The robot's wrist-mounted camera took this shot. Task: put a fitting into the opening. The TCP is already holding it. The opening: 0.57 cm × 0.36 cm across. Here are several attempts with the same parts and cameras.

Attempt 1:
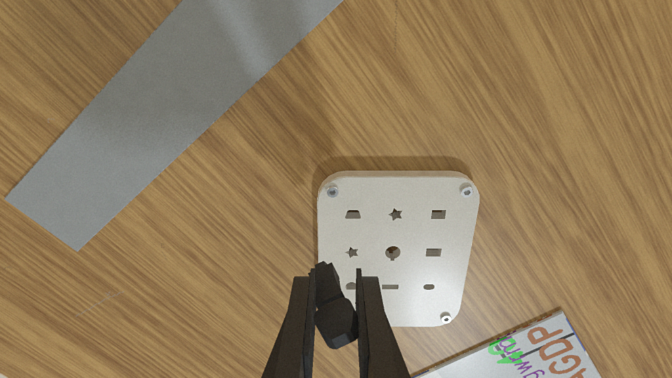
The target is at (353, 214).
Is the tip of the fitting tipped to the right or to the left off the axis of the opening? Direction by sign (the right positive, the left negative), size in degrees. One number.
-12.1
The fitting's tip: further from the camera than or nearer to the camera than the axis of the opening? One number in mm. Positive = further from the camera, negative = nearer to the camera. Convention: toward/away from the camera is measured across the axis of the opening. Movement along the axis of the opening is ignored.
10.8
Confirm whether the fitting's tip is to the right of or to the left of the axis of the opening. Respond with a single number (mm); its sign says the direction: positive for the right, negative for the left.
-11.2
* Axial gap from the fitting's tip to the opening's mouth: 15.3 mm

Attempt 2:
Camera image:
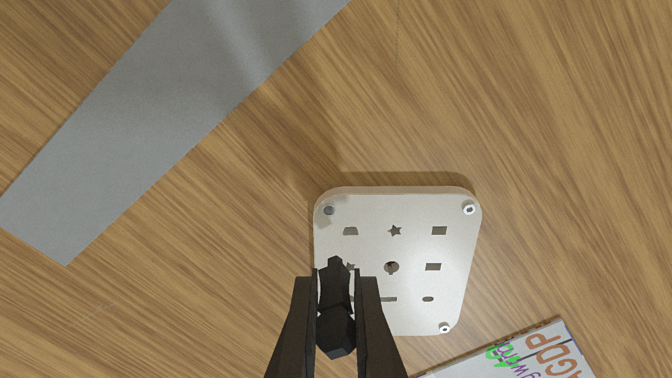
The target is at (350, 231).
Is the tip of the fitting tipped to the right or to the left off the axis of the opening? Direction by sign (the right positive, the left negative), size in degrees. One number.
-0.6
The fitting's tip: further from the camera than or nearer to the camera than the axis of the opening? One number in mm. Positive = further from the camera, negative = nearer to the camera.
5.0
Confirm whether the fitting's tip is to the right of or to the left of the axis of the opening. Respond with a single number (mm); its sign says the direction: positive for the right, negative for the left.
-5.9
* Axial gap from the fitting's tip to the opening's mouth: 8.3 mm

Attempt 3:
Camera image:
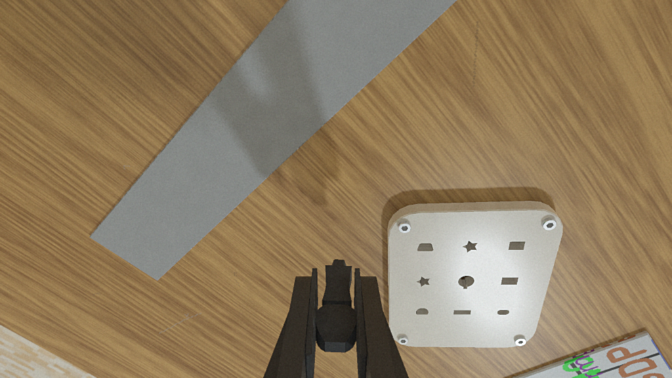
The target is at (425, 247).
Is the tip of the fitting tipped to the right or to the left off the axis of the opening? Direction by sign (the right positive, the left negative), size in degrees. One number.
-2.2
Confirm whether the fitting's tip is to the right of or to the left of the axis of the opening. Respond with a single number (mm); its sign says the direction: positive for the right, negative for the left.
-29.3
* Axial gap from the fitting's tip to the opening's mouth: 8.9 mm

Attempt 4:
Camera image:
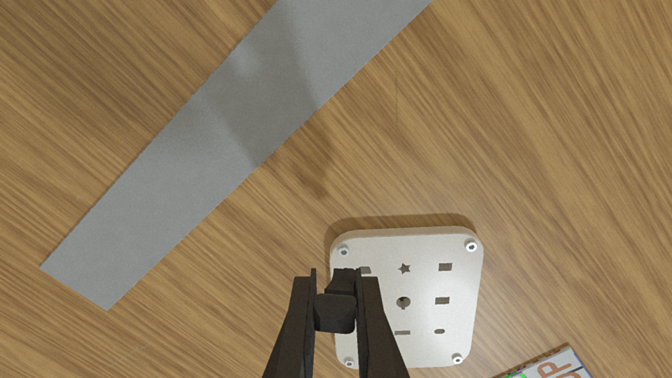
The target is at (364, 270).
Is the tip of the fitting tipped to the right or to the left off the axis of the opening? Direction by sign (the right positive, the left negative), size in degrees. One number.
8.6
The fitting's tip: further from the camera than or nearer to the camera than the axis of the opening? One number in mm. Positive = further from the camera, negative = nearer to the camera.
-10.2
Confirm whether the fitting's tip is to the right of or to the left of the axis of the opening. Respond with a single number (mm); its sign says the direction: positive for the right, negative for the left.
-5.4
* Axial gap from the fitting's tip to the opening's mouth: 13.3 mm

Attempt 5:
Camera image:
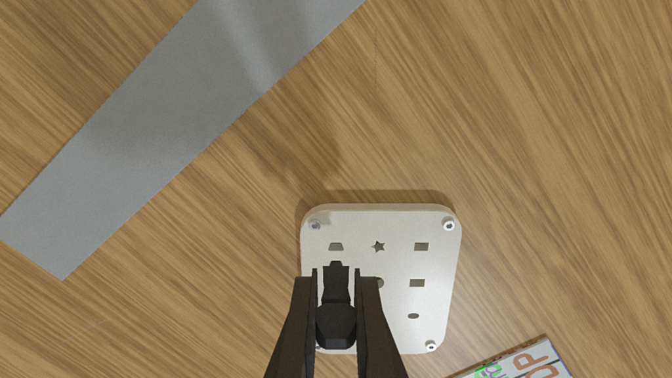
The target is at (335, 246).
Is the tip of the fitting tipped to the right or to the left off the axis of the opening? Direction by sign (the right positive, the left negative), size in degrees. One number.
0.0
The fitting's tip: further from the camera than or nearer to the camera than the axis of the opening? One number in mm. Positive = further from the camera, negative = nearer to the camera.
0.0
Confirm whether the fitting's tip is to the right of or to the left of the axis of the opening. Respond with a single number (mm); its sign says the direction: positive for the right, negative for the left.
0.0
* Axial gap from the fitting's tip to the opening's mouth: 10.1 mm

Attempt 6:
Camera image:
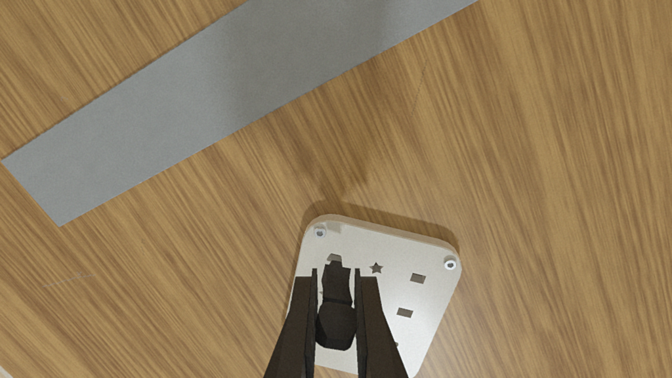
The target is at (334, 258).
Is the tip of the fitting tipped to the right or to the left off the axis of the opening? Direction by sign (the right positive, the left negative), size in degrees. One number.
-6.0
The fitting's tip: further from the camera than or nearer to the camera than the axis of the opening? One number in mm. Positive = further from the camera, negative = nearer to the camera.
-3.6
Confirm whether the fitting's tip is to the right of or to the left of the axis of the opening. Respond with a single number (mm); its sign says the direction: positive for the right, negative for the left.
0.7
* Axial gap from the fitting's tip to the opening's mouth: 8.3 mm

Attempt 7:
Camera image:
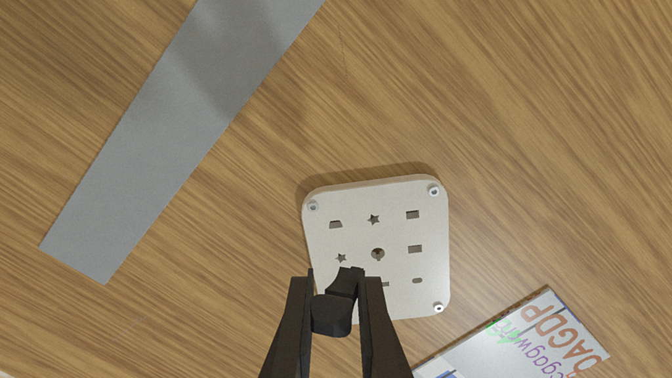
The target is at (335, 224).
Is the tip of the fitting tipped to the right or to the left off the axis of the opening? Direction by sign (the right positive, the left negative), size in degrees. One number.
16.6
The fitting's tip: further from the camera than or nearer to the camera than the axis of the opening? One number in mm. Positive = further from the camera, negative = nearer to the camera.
1.5
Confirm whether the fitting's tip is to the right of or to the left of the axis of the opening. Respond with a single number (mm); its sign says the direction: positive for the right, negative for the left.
6.9
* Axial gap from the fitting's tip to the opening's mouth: 27.4 mm

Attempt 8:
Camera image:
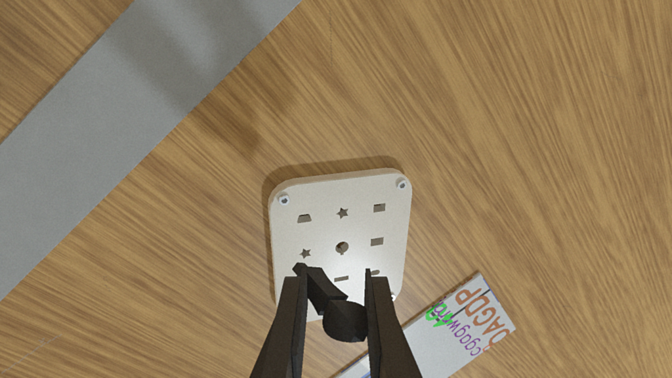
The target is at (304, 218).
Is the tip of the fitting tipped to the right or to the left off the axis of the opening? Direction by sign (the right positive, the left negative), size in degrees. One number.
-16.7
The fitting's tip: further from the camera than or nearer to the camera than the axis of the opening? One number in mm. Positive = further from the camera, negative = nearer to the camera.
1.7
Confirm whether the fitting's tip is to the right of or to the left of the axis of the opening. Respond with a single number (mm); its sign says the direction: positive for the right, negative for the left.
-7.2
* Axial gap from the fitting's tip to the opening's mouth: 23.1 mm
